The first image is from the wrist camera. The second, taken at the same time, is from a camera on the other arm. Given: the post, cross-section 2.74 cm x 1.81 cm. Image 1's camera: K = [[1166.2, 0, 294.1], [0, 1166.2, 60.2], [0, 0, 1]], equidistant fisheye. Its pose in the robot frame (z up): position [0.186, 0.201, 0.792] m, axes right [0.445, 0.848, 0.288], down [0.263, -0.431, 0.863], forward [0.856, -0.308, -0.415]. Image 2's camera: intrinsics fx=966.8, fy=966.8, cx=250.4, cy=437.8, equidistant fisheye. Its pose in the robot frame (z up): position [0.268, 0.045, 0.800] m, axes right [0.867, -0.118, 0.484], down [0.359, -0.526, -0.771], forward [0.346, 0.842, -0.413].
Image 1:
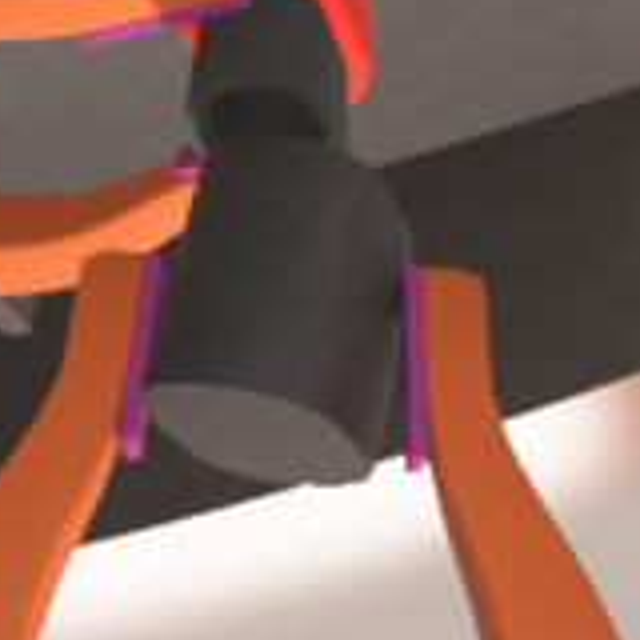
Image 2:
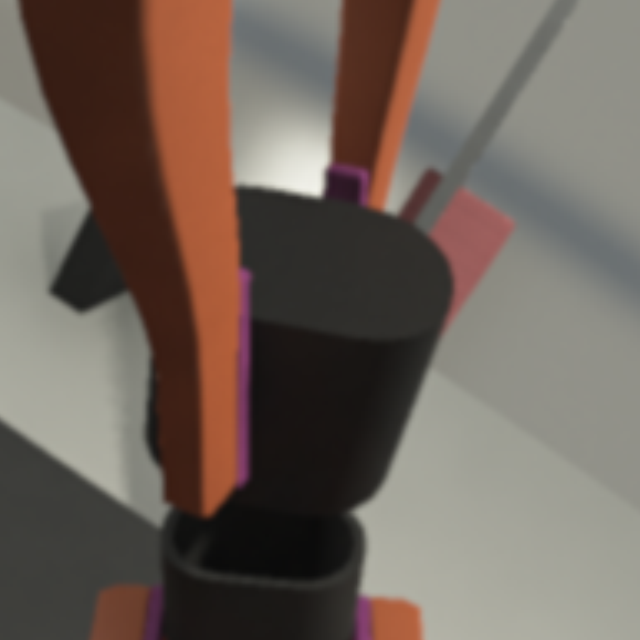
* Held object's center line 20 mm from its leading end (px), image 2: x=293, y=327
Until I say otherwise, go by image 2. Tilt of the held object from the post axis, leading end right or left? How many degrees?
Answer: 6° left
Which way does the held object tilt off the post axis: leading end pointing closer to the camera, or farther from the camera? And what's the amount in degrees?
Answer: 12° farther
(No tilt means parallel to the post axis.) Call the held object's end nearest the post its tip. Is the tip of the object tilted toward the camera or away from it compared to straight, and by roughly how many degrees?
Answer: Away from the camera, 12°
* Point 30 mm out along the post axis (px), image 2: x=274, y=342
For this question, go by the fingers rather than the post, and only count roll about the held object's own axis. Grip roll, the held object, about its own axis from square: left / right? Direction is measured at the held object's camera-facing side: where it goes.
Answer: Right
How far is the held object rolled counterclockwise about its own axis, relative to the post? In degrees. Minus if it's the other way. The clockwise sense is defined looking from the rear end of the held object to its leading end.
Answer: 0
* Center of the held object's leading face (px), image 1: x=309, y=207
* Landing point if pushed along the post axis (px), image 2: x=264, y=504
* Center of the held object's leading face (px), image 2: x=268, y=438
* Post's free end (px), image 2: x=263, y=535
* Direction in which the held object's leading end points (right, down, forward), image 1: [0.19, -0.79, 0.59]
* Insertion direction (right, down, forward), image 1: [0.03, -0.68, 0.73]
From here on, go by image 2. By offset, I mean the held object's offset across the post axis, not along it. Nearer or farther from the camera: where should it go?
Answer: nearer
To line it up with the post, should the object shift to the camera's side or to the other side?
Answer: the camera's side
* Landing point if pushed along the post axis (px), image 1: x=311, y=140
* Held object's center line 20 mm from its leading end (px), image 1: x=277, y=355
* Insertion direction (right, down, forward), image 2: [-0.03, 0.80, 0.60]
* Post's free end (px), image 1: x=267, y=151
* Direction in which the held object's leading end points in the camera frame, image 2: [-0.13, 0.64, 0.76]
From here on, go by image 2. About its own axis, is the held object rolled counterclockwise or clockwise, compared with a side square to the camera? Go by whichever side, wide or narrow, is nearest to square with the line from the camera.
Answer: Counterclockwise
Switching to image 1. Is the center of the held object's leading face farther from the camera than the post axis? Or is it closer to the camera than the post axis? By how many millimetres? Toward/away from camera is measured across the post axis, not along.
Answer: 2.7 mm closer
